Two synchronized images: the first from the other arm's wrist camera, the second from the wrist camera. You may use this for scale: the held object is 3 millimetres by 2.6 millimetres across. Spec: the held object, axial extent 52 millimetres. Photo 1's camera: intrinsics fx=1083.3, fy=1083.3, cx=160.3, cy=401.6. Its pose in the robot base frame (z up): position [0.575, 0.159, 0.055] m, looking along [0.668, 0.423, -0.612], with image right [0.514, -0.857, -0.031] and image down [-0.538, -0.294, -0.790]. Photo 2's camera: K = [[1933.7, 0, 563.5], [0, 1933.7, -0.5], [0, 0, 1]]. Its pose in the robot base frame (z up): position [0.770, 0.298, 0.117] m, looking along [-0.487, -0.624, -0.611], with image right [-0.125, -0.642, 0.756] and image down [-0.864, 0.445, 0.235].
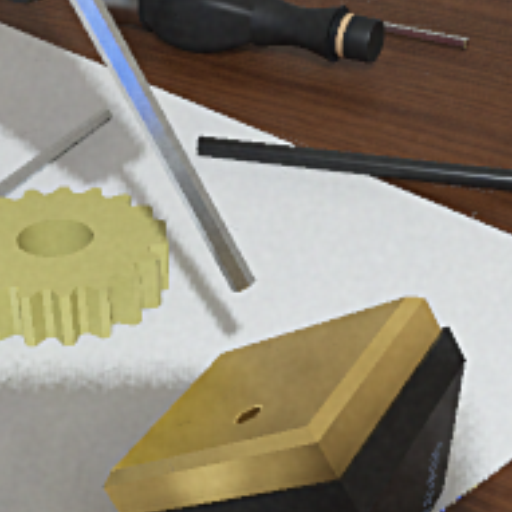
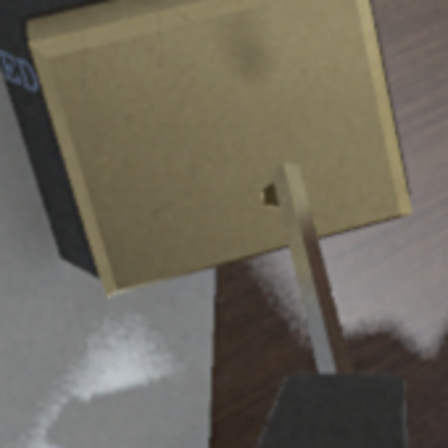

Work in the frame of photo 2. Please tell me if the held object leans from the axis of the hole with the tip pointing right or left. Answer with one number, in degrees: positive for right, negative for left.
1
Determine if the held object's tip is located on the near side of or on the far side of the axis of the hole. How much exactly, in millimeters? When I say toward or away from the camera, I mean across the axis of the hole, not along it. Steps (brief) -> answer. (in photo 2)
Photo 2: tip at (286, 173), hole at (279, 194)
Photo 1: tip at (244, 287), hole at (247, 414)
Let g be the gap along the axis, d the offset away from photo 2's camera, and s the offset to the right in photo 2
s ≈ 1.3 mm
In photo 2 it looks -1.7 mm out along the axis: 0.55 g + 0.84 d = -1.7
In photo 1 it looks 12.8 mm out along the axis: 0.95 g - 0.25 d - 0.21 s = 12.8
Solving: g = 11.3 mm, d = -9.4 mm
Answer: near side, 9.4 mm
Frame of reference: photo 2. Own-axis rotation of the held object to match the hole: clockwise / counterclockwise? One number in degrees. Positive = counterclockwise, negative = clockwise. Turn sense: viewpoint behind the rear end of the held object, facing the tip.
-2
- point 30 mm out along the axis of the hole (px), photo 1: (110, 180)
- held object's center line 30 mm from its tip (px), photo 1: (113, 49)
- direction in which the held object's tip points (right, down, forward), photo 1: [0.49, 0.84, 0.23]
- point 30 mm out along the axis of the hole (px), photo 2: (328, 373)
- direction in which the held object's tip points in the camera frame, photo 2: [-0.25, -0.41, 0.88]
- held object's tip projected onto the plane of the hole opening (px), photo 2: (269, 115)
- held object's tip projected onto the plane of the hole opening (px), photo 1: (290, 369)
